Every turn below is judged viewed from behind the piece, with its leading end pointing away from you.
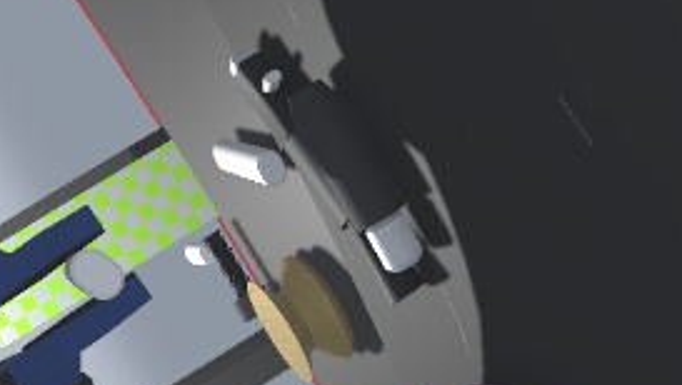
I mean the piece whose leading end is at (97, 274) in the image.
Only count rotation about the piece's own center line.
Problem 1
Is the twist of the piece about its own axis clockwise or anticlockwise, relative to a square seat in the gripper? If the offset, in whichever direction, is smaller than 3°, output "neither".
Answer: clockwise
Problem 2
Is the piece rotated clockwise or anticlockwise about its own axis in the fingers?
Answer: clockwise
